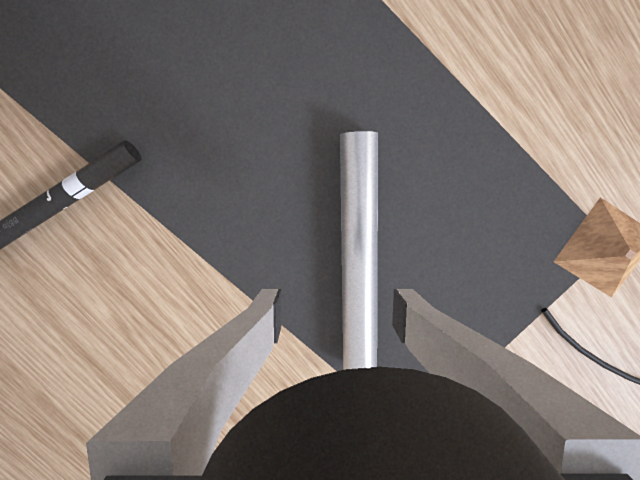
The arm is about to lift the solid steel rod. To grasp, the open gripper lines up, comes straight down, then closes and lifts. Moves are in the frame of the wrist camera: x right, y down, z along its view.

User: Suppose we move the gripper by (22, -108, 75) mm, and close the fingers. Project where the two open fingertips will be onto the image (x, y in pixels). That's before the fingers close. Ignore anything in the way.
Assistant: (325, 133) and (401, 133)

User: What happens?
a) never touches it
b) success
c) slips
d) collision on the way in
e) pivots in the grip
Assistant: e
